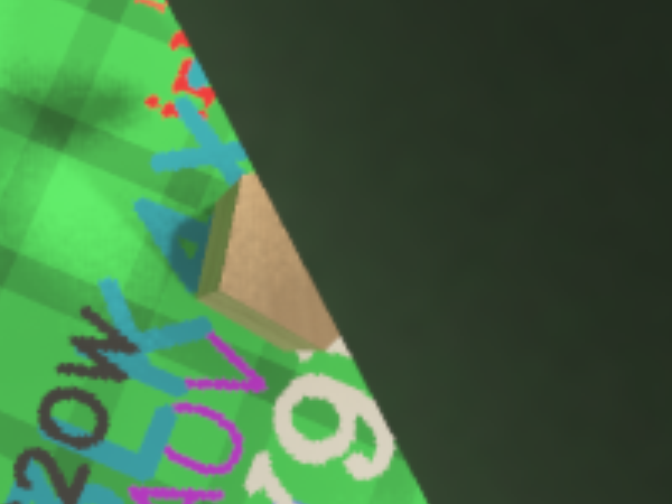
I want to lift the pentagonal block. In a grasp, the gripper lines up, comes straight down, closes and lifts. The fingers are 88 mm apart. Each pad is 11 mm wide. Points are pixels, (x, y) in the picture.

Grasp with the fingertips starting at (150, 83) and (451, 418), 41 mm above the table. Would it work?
No
